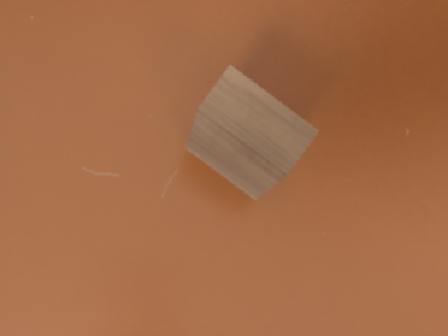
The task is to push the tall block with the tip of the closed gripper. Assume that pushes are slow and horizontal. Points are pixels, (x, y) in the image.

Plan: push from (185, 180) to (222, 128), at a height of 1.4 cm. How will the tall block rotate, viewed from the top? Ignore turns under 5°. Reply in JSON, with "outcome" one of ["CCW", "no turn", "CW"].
{"outcome": "CW"}
